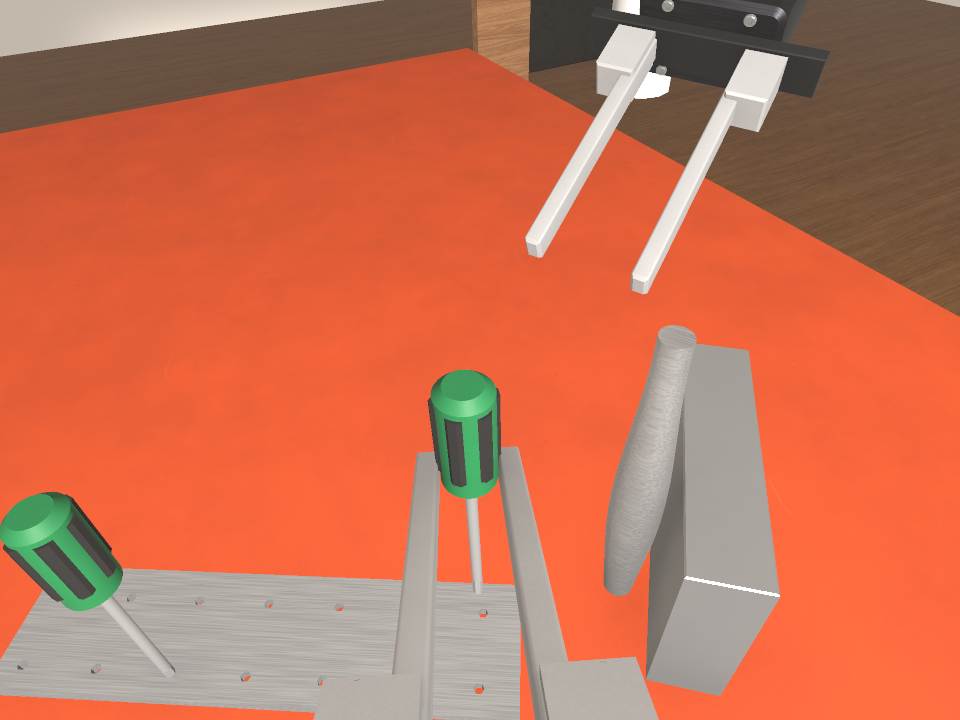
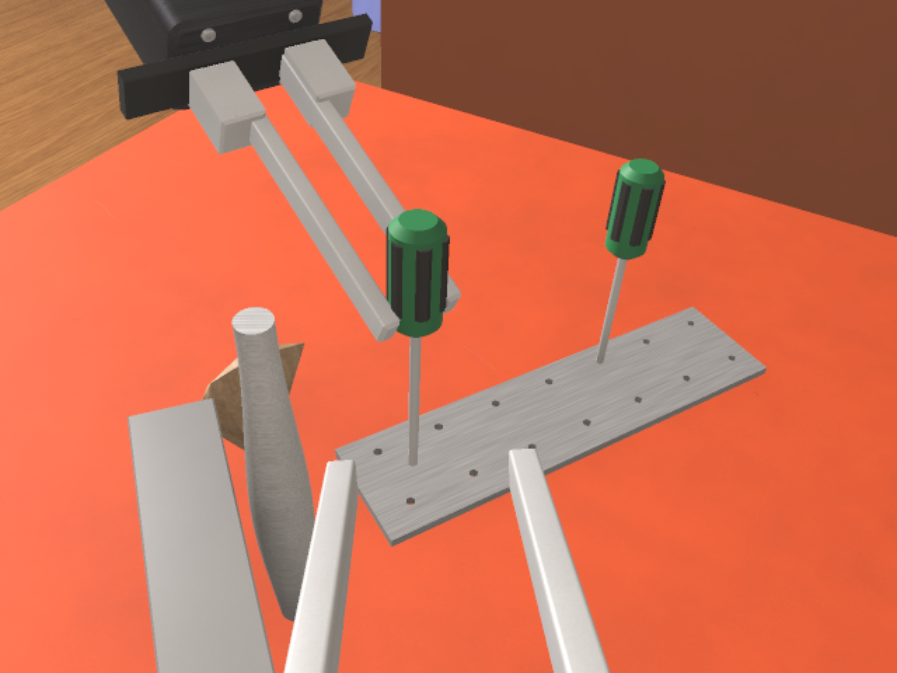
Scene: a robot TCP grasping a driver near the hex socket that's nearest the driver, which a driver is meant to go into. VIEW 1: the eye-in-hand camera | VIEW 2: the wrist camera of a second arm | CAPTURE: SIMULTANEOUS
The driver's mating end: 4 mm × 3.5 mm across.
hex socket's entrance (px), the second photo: [410, 501]
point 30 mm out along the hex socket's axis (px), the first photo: [481, 576]
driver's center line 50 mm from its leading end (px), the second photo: [414, 372]
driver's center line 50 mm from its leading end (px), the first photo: [472, 518]
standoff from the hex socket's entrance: 2.22 cm
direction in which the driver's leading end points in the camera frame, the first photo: [0.03, 0.73, 0.68]
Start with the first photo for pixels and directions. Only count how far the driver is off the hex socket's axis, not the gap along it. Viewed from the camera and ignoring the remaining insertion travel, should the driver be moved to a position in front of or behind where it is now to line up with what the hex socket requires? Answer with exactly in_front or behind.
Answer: behind
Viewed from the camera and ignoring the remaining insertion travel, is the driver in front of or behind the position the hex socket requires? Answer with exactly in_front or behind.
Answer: in_front
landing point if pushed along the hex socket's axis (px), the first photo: [479, 616]
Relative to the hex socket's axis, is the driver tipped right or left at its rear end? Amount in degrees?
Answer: left, 1°
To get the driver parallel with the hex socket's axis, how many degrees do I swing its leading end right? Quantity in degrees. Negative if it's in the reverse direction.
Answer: -1
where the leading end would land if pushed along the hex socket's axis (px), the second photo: [412, 497]
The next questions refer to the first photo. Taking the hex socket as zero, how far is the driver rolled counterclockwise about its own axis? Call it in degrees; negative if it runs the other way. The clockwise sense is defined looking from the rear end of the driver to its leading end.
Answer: 7
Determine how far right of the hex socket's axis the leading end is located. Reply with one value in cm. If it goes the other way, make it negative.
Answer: -0.16
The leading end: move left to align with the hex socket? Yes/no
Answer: no
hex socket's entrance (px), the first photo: [483, 613]
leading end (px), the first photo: [478, 589]
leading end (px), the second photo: [412, 463]
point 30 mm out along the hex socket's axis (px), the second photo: [411, 454]
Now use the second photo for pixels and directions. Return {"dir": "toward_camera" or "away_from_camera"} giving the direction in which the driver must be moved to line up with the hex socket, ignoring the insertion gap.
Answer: {"dir": "toward_camera"}
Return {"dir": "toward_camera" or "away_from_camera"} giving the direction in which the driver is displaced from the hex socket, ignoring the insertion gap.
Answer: {"dir": "away_from_camera"}
